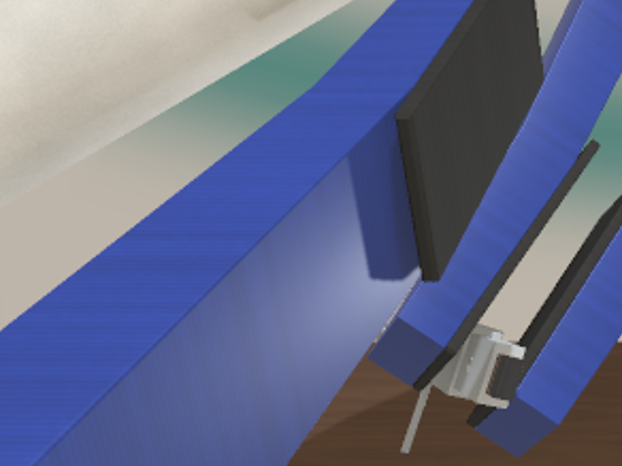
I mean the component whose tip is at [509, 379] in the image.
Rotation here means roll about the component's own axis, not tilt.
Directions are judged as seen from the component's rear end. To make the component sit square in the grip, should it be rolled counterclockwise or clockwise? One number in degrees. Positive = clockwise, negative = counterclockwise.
-19
